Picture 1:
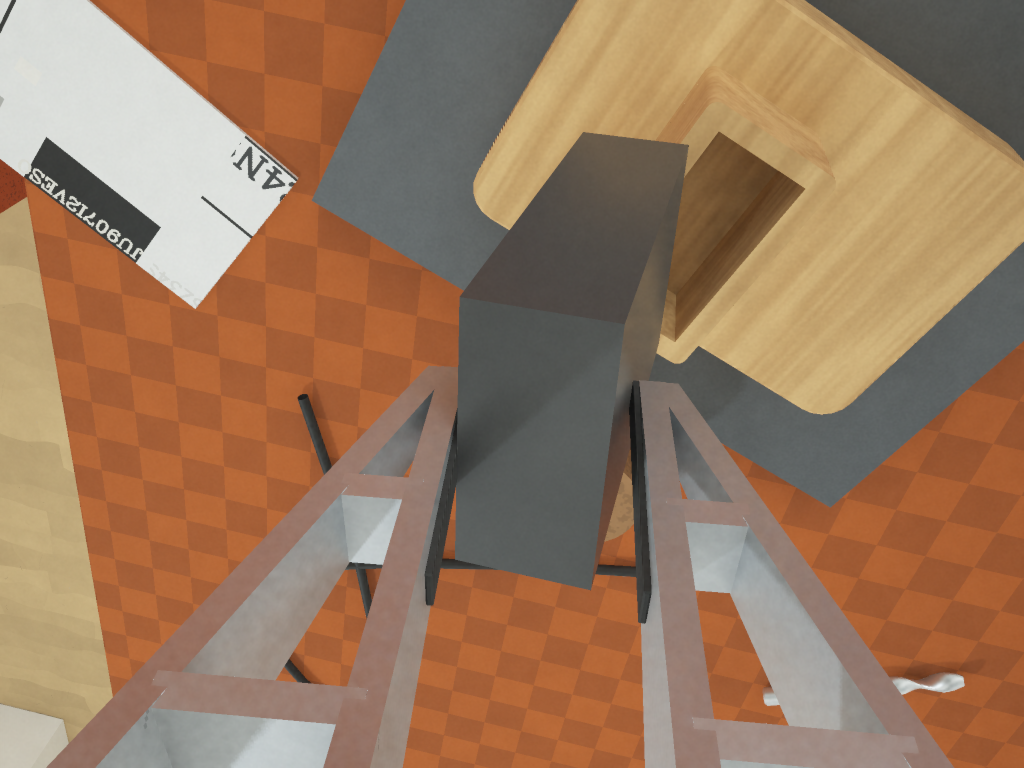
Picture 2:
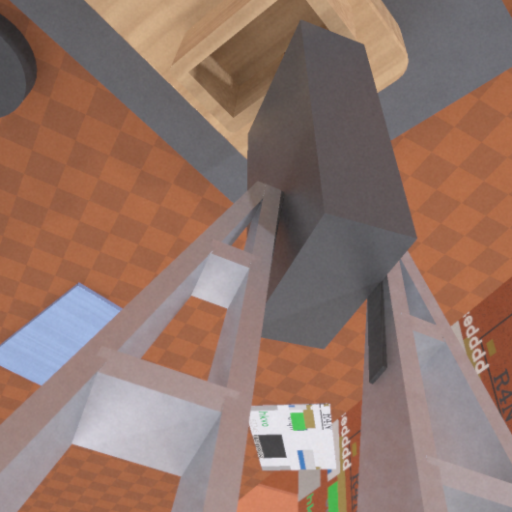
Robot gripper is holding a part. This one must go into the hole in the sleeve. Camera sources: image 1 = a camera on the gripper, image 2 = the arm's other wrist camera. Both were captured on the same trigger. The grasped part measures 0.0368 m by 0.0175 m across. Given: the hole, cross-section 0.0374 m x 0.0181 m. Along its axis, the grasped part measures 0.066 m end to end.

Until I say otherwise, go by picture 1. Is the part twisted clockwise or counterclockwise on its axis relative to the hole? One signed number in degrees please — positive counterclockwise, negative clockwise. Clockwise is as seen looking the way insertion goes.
28

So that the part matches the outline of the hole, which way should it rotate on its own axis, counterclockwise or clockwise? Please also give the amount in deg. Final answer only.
Clockwise, 28°

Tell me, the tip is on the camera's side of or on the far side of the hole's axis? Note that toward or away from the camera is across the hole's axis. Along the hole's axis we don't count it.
Camera's side

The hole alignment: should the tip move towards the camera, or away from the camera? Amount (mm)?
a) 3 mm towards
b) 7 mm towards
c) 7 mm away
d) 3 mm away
d

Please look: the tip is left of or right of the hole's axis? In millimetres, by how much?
Left, 13 mm

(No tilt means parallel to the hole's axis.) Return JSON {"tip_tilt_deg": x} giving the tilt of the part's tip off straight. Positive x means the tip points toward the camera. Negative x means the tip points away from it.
{"tip_tilt_deg": -3}

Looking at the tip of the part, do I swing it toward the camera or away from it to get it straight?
Toward
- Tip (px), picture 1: (622, 243)
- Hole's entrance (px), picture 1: (695, 244)
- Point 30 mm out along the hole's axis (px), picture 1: (696, 328)
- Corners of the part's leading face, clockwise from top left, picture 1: (583, 131), (689, 144), (658, 343), (565, 328)
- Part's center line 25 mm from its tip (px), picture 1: (596, 303)
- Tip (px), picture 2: (302, 91)
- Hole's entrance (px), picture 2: (261, 57)
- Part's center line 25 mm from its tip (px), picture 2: (309, 151)
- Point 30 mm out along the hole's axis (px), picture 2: (252, 115)
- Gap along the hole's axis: 6 mm
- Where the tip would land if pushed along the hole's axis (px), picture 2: (302, 80)
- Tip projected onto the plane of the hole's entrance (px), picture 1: (624, 228)

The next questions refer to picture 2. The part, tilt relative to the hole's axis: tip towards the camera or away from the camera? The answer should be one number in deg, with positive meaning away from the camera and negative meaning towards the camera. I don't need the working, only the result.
-4

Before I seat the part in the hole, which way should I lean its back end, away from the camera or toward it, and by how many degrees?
Toward the camera, by 4 degrees.

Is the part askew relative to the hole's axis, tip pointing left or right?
Left

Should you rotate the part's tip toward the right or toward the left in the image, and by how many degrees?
Toward the right, 5°
